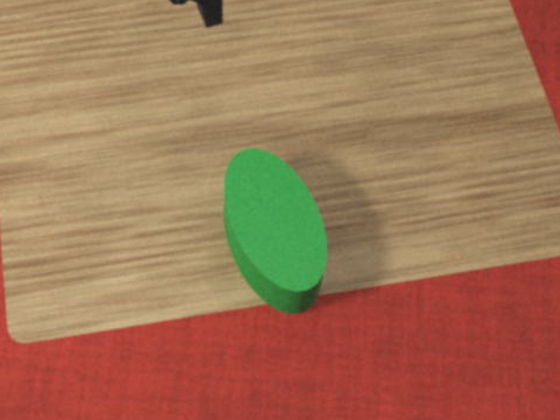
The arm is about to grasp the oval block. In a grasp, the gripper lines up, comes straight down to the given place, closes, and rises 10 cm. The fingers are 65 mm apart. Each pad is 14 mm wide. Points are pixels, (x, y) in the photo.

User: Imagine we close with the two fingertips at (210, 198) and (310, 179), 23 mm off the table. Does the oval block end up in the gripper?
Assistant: Yes.
